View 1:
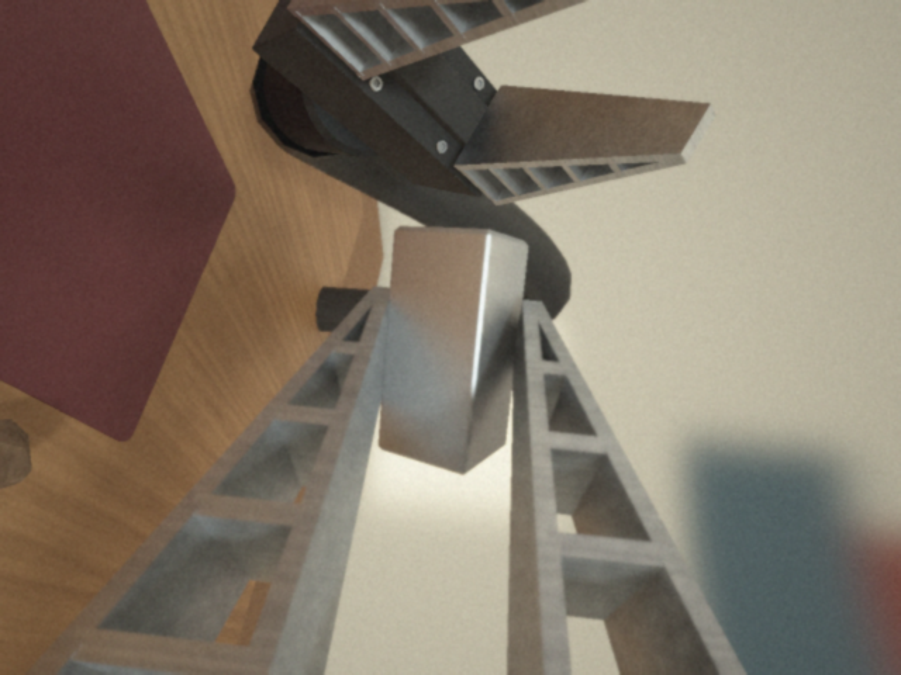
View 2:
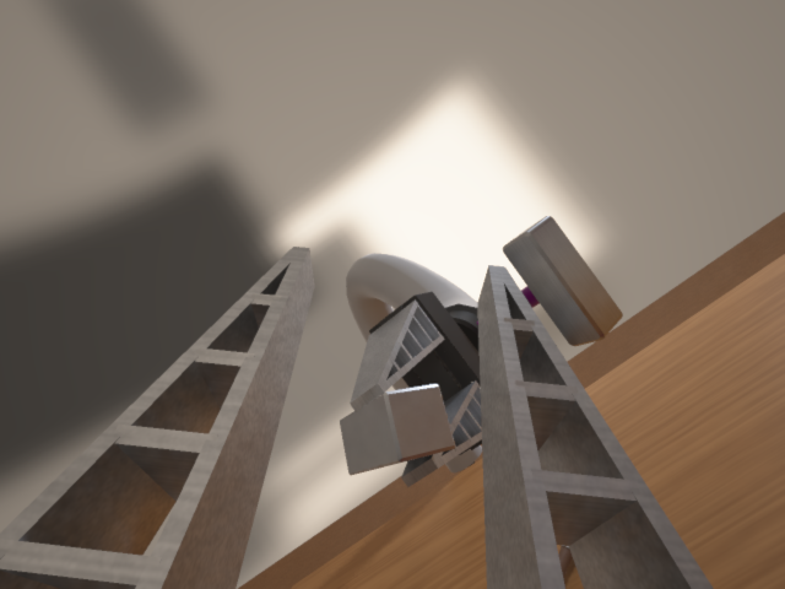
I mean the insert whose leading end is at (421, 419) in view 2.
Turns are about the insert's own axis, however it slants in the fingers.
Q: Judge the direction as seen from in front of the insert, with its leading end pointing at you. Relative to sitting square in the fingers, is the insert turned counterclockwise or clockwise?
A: clockwise
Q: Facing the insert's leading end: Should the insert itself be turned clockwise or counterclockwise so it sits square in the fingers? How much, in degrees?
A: 26 degrees counterclockwise
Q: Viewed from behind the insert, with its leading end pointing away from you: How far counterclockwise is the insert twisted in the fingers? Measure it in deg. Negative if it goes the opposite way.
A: 26
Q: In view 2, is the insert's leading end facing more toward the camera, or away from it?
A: toward
